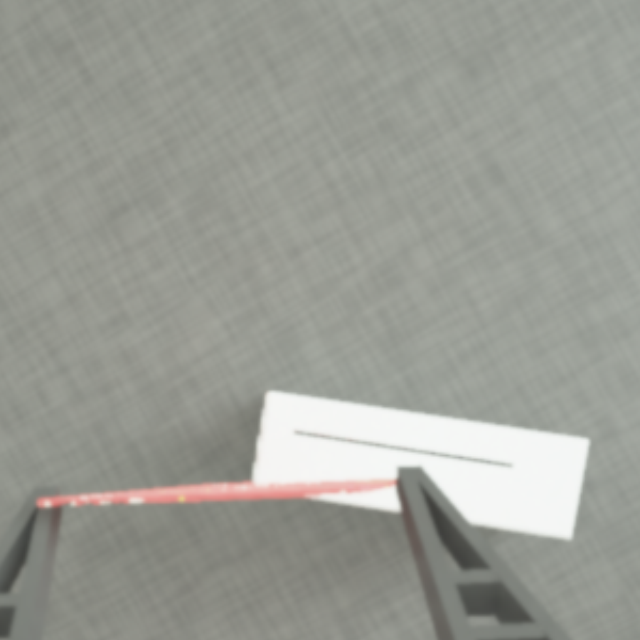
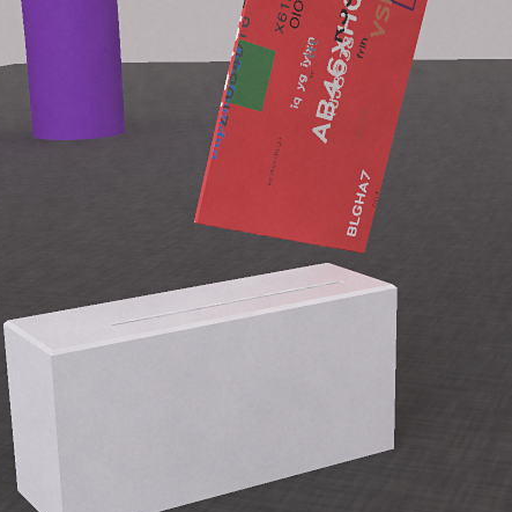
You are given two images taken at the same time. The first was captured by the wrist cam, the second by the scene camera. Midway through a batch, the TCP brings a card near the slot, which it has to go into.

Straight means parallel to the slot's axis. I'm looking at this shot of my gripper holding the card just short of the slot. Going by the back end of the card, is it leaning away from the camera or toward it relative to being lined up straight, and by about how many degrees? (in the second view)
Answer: Away from the camera, 10°
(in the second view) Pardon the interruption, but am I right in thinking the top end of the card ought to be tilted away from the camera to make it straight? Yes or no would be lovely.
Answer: No
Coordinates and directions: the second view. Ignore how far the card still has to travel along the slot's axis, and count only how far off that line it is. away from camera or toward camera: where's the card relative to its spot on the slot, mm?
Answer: away from camera, 20.2 mm
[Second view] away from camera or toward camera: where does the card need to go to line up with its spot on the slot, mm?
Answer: toward camera, 20.2 mm
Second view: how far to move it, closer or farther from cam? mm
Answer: closer, 20.2 mm
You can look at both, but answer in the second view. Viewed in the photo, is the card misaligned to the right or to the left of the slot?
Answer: Right
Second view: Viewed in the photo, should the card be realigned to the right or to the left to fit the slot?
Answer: Left
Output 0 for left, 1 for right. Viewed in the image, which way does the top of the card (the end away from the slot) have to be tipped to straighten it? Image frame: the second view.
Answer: 0
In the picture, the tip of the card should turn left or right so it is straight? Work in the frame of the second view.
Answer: right
